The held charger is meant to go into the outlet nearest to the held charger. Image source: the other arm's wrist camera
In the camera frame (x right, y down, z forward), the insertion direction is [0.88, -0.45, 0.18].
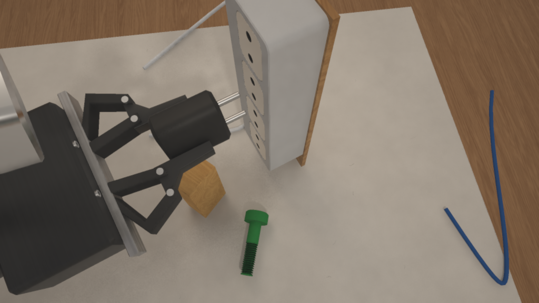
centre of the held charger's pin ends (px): (242, 103)
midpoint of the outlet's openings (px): (253, 89)
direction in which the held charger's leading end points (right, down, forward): [0.89, -0.45, 0.11]
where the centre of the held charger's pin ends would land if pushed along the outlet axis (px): (258, 96)
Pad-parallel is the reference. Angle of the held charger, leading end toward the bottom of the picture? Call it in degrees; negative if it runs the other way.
1
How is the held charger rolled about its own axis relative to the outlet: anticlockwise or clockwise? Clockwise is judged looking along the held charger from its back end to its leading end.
anticlockwise
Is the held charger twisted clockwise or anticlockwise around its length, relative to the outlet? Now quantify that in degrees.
anticlockwise, 13 deg
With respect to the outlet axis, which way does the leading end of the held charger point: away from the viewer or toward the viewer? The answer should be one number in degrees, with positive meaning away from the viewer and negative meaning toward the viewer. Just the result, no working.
-4
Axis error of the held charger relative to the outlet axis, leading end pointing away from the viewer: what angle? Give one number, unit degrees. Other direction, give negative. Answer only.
-4
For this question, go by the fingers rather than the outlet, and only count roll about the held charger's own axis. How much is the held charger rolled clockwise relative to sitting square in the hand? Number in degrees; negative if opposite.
-23
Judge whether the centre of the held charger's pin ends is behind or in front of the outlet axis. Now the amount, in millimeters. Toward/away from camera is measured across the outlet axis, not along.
Unclear from this view: somewhere between 16.0 mm in front and 2.0 mm in front. I'd look again from closer, or from another side.
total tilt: 4 deg
